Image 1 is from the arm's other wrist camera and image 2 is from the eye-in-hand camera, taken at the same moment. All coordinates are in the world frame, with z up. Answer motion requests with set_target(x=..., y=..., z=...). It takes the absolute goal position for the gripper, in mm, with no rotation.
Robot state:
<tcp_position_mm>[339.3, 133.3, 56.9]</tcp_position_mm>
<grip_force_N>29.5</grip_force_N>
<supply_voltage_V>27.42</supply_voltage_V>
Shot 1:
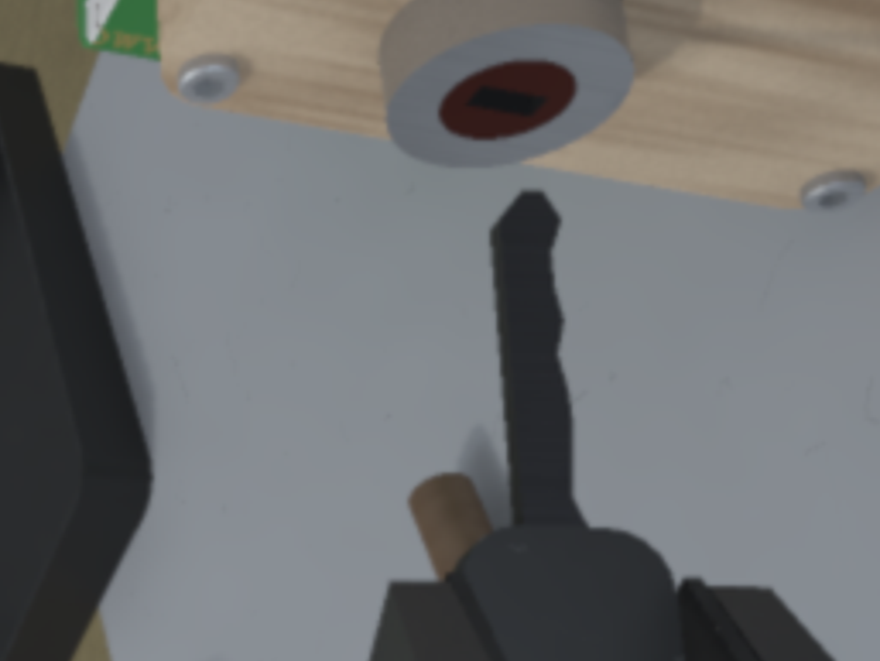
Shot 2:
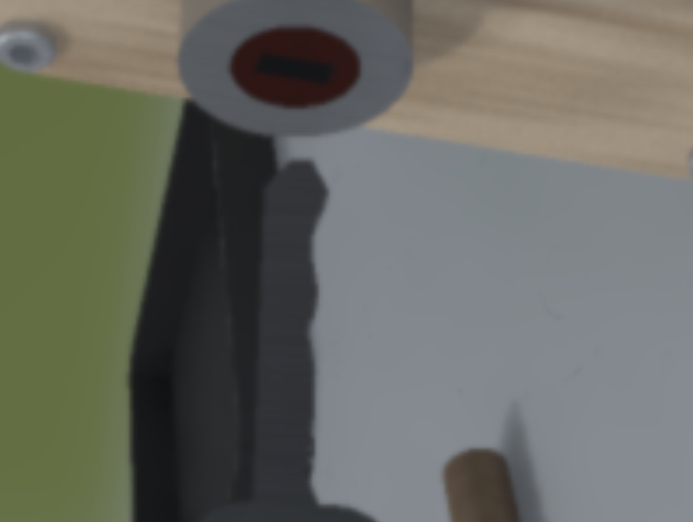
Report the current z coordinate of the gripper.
56.9 mm
